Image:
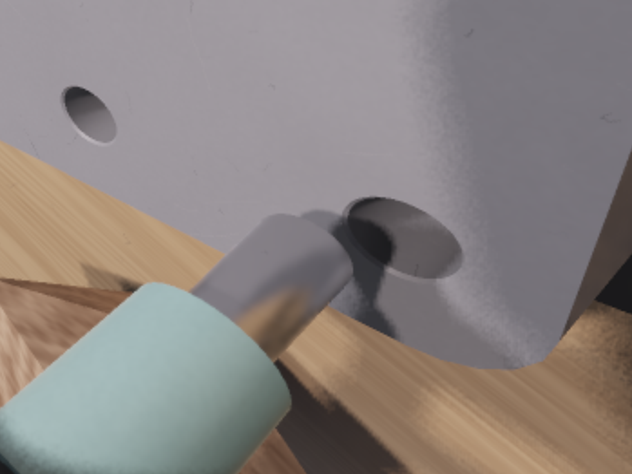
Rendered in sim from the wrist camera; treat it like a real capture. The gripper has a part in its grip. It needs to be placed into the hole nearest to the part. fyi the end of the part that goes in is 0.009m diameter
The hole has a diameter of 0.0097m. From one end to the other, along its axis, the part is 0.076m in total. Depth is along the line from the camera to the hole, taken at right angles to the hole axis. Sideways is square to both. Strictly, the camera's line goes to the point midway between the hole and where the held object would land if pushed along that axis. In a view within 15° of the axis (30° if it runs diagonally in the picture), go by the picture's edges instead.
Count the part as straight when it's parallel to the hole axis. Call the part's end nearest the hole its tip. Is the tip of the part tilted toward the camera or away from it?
toward
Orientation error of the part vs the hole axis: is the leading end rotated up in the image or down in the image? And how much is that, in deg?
Up, 1 degree
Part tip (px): x=305, y=248
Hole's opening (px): x=399, y=240
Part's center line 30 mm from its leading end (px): x=97, y=460
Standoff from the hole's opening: 7 mm
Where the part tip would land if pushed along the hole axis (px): x=348, y=206
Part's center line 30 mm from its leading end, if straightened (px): x=93, y=451
